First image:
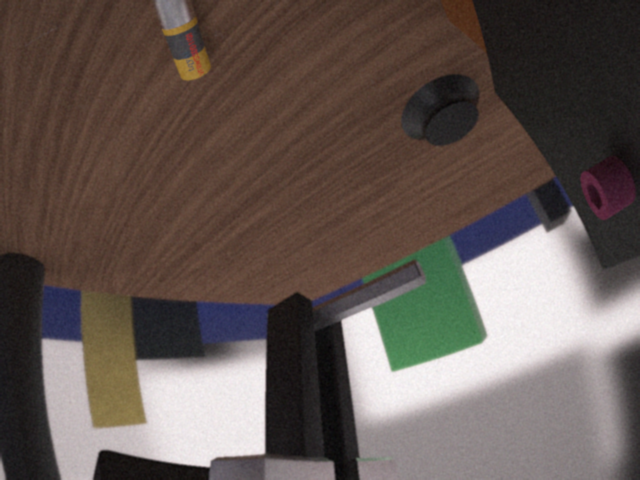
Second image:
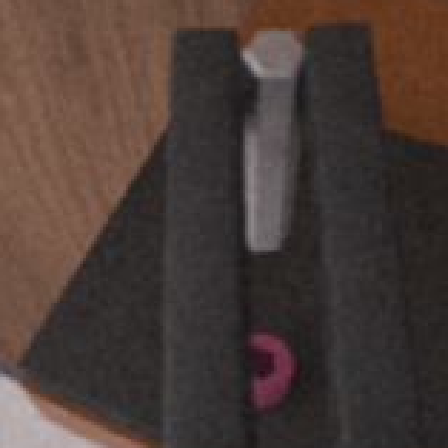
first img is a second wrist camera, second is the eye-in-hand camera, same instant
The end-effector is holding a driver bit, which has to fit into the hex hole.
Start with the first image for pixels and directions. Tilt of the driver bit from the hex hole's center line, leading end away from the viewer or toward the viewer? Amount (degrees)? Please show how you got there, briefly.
Leading end at (421, 270)
30 mm back along its center line: (317, 317)
If it were straight, that would be at (318, 313)
The difference has a component of 2.6 px toward the viewer
At about 2.07 px/mm, that's 2.6 / 2.07 = 1.3 mm
Its rear end leans asin(1.3 / 30) = 2° that way, so its leading end points away from the viewer
=> 2° away
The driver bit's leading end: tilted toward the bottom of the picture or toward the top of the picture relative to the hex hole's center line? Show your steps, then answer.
Leading end at (421, 270)
30 mm back along its center line: (317, 317)
If it were straight, that would be at (318, 313)
The difference has a component of 3.5 px toward the bottom of the picture
At about 3.71 px/mm, that's 3.5 / 3.71 = 0.9 mm
Its rear end leans asin(0.9 / 30) = 2° that way, so its leading end points toward the top of the picture
=> Up
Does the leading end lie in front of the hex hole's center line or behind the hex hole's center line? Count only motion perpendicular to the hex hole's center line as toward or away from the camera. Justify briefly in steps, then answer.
The first image: leading end at (421, 270), hex hole at (594, 195)
The second image: leading end at (264, 232), hex hole at (259, 363)
Let g be the gap along the axis, d the offset away from the first image's camera, and s the offset downward in the first image
s ≈ -2.9 mm
In the first image it looks 40.4 mm out along the axis: 0.91 g + 0.41 d + 0.01 s = 40.4
In the second image it looks 0.7 mm across the axis (right is positive): -0.84 d - 0.54 s = 0.7
Solving: g = 44.0 mm, d = 1.0 mm
=> Behind
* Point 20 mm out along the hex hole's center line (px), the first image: (521, 236)
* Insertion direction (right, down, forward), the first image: [0.78, -0.43, -0.45]
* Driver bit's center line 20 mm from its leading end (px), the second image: (269, 156)
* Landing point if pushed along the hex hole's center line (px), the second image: (263, 347)
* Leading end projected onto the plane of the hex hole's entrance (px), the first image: (586, 184)
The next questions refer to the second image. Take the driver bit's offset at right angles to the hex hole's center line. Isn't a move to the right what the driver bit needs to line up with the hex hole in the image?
No
